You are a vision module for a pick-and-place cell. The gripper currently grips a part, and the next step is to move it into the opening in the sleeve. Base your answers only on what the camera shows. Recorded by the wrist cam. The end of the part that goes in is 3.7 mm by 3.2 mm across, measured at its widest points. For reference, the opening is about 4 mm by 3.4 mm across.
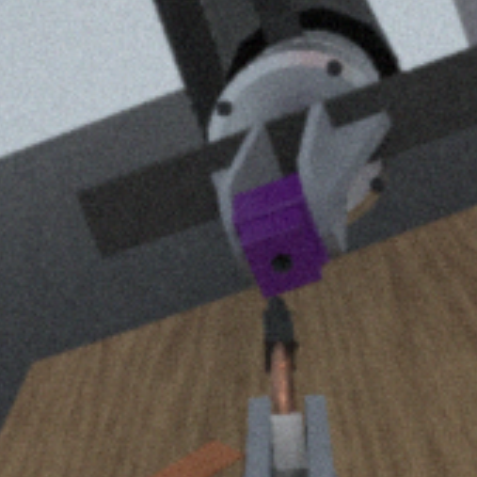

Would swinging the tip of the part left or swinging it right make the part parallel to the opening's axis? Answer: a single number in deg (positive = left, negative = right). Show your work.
Tip at [275, 304]
30 mm back along its center line: [283, 399]
If it were straight, that would be at [277, 400]
The difference has a component of 6.4 px right
At about 7.14 px/mm, that's 6.4 / 7.14 = 0.9 mm
Its back end leans asin(0.9 / 30) = 2° that way, so its tip points left
=> -2

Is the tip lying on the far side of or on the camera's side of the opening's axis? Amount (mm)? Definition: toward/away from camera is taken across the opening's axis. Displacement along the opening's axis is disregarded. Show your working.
Tip at [275, 304], opening at [281, 263]
Gap along the axis ≈ 18.0 mm
Pushed straight in, it lands at [275, 260]
Its miss has a component of 3.0 px towards the camera
Scale that way ≈ 4.96 px/mm
Offset = 3.0 / 4.96 = 0.6 mm
=> 0.6 mm to the camera's side

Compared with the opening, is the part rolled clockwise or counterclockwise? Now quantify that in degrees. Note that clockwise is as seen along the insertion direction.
Hard to tell from this view: somewhere between 23° clockwise and 13° counterclockwise. A closer look or another angle would help.
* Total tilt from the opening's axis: 2°
